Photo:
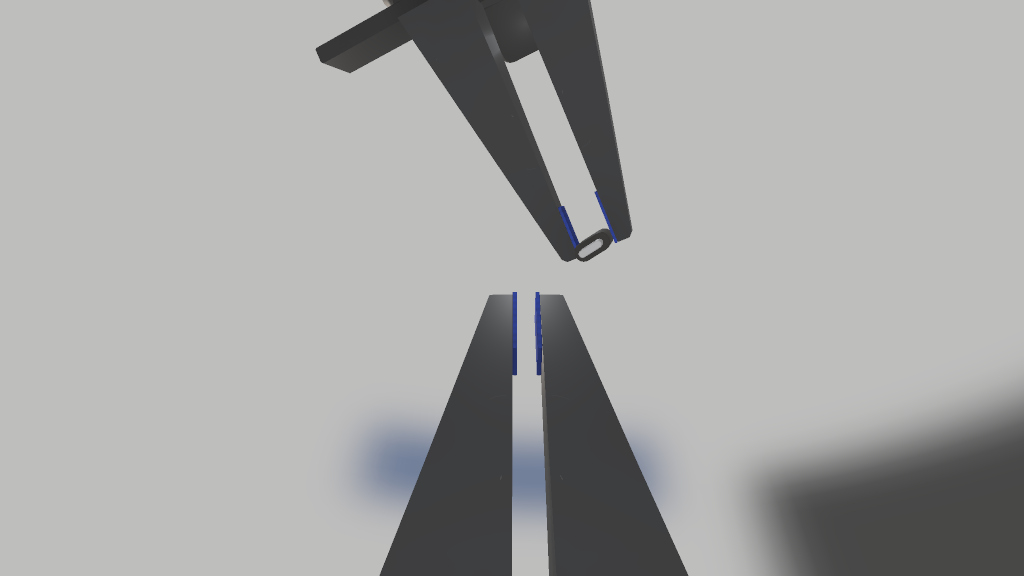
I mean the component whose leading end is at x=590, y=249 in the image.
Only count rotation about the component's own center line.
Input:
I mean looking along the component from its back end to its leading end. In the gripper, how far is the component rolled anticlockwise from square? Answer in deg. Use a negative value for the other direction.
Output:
-10
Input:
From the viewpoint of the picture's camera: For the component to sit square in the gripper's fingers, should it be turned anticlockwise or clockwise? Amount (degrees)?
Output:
10 deg clockwise
